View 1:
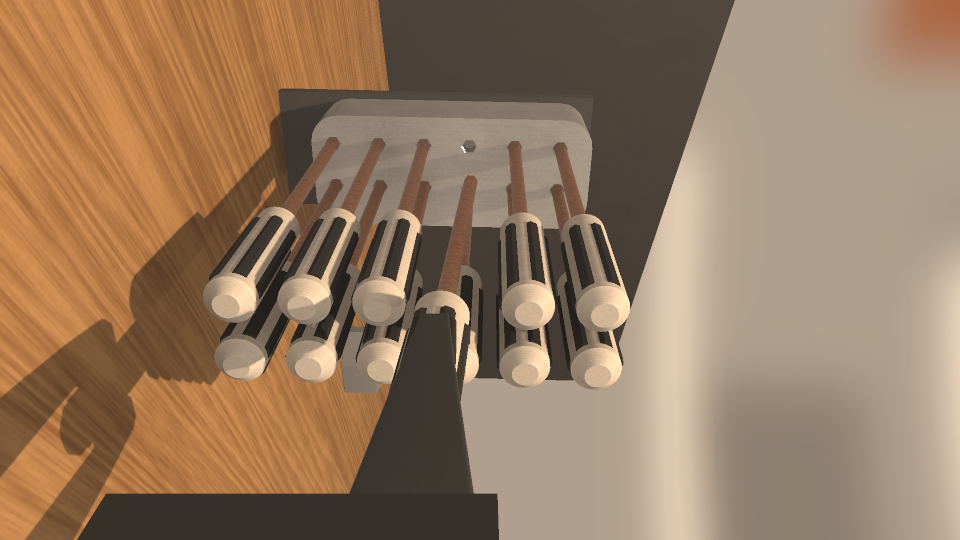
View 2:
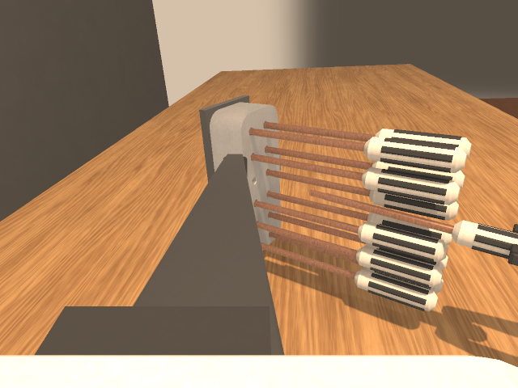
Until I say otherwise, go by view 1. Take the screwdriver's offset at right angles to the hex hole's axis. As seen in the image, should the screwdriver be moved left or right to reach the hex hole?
Left
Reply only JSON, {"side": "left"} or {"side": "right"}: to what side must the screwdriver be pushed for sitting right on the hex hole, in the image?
{"side": "left"}
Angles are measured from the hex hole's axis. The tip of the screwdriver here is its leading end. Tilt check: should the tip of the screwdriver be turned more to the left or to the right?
left
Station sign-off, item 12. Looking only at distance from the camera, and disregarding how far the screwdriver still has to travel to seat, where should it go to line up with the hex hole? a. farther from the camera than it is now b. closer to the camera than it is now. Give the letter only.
a
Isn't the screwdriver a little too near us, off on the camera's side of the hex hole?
Yes
